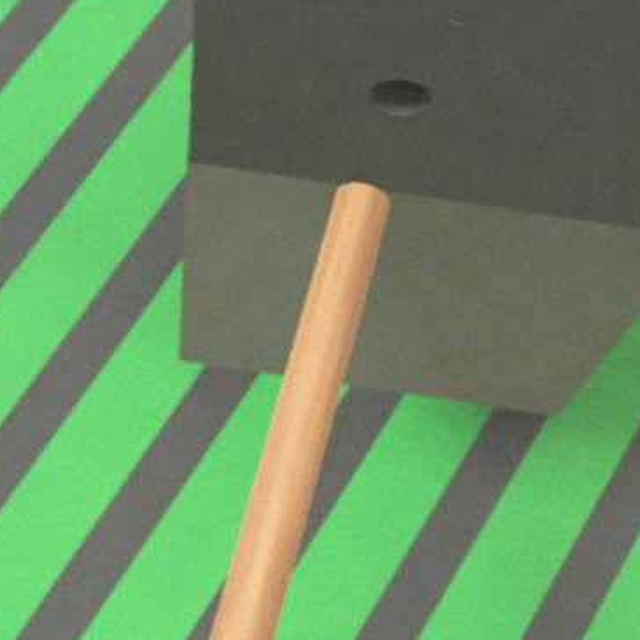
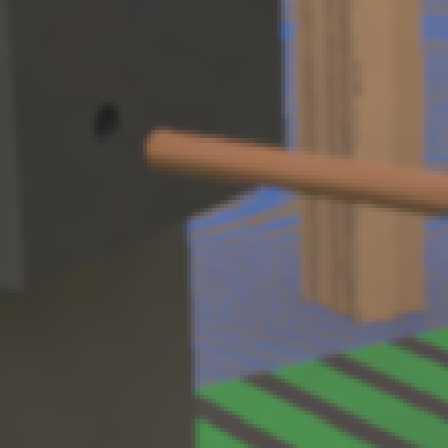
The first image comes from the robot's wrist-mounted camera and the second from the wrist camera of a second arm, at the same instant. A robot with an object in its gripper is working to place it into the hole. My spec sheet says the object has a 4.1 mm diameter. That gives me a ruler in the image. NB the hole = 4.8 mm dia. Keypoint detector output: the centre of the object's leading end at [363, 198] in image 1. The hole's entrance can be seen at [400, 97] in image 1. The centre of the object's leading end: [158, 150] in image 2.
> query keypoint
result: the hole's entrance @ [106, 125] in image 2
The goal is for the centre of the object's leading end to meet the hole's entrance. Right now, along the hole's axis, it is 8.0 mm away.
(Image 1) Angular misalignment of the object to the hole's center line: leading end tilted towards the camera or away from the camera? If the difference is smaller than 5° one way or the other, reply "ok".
ok
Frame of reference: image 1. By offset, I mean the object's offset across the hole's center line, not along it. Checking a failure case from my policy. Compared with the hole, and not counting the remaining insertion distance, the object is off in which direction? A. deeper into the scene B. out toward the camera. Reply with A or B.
A
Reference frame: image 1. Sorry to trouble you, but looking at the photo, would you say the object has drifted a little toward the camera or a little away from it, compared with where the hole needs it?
away
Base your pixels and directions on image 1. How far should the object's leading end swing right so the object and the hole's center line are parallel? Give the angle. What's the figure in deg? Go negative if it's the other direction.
-7.7
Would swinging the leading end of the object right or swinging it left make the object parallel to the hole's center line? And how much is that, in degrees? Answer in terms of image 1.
Left, 7.7°
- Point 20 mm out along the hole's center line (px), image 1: [374, 339]
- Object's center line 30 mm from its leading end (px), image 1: [259, 574]
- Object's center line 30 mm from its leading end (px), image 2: [389, 187]
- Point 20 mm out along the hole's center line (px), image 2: [263, 143]
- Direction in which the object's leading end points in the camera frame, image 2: [-0.70, -0.13, 0.71]
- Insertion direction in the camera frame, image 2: [-0.79, -0.12, 0.61]
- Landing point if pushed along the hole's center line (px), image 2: [98, 143]
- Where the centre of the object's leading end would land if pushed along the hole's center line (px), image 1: [374, 106]
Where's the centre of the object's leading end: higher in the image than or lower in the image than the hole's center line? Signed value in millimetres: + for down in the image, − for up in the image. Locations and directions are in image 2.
+2
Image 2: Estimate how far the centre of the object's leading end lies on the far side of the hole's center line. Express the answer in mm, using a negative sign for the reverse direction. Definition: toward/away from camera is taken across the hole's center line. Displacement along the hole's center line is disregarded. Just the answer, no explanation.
-1
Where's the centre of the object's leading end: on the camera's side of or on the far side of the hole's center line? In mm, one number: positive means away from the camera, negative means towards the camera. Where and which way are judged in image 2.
-1
